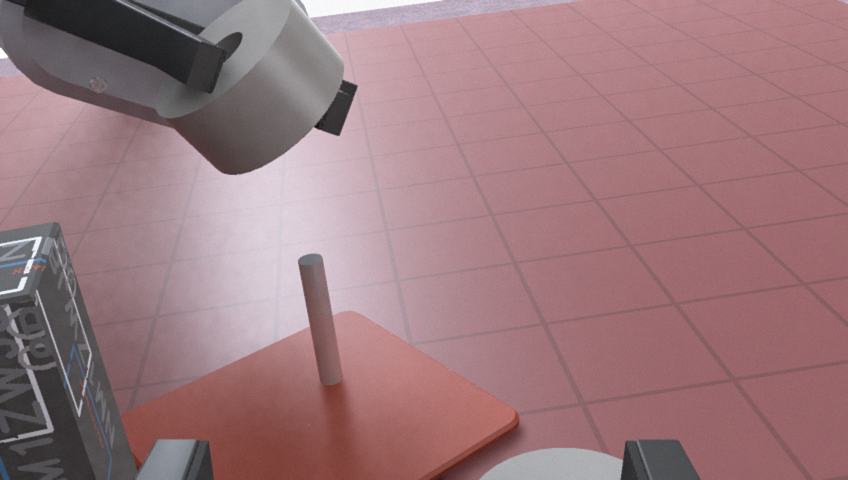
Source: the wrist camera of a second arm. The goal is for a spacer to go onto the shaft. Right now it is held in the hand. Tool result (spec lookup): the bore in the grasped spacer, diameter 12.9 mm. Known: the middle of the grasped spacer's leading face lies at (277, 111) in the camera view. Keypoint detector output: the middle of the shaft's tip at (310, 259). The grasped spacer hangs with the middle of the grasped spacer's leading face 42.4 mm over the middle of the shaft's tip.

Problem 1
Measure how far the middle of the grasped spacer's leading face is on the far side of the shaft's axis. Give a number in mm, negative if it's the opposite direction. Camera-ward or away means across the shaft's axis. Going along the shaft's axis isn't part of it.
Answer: -0.8
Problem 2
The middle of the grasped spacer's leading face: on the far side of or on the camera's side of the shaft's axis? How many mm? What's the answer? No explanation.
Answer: Camera's side, 0.8 mm
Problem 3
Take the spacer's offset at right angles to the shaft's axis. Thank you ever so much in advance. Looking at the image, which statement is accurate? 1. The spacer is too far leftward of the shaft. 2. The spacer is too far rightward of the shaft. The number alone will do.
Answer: 1
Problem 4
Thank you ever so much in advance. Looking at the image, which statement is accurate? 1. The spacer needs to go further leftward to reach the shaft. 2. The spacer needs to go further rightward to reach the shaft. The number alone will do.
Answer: 2
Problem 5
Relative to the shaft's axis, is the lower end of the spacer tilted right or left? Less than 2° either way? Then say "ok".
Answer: Right
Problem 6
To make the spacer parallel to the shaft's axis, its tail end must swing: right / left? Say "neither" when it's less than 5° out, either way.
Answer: Right
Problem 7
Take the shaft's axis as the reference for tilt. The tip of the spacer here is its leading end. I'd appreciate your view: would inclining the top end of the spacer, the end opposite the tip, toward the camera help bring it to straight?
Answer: No
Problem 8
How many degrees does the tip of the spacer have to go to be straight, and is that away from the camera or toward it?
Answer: 12°, toward the camera
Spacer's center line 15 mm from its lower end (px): (237, 68)
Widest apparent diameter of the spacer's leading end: 167 px
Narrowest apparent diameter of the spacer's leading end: 69 px
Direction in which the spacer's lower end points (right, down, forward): [0.55, 0.59, 0.60]
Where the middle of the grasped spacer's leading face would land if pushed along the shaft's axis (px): (304, 261)
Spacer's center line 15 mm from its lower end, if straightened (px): (266, 51)
